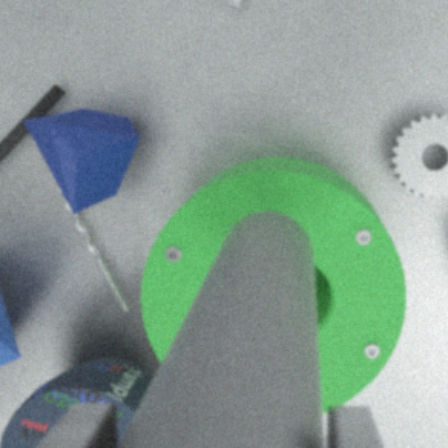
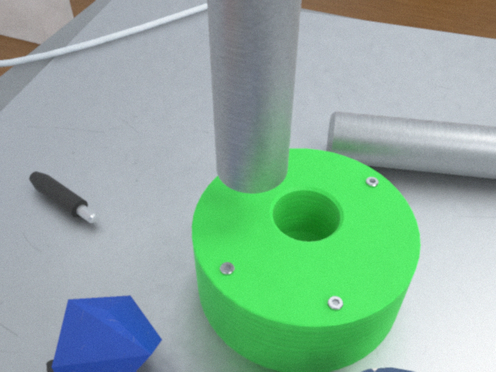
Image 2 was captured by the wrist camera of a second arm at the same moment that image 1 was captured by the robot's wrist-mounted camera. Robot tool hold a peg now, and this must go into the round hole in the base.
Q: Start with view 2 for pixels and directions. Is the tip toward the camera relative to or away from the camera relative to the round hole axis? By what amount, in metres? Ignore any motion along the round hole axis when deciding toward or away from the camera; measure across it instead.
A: away, 0.0018 m
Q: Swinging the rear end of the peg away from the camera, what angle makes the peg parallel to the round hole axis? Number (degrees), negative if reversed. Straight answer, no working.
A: 0
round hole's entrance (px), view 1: (291, 298)
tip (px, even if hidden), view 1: (268, 253)
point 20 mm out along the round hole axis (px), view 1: (289, 321)
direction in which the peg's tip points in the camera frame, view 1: [-0.03, -0.19, 0.98]
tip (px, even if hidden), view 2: (252, 171)
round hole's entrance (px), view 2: (306, 212)
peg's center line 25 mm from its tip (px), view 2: (252, 121)
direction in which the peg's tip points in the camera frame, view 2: [0.00, 0.69, 0.72]
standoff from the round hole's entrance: 0.0201 m
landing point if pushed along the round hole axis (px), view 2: (251, 205)
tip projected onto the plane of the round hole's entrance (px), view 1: (271, 236)
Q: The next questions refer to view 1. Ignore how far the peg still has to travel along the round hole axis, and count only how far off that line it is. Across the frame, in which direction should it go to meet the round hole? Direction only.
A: right
